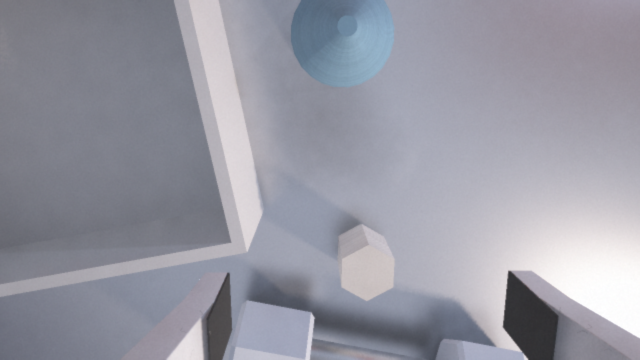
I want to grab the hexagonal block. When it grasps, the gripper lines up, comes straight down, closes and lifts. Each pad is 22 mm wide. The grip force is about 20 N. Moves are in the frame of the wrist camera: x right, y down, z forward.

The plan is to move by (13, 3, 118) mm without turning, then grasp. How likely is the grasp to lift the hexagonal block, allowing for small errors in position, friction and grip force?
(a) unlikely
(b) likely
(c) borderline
c
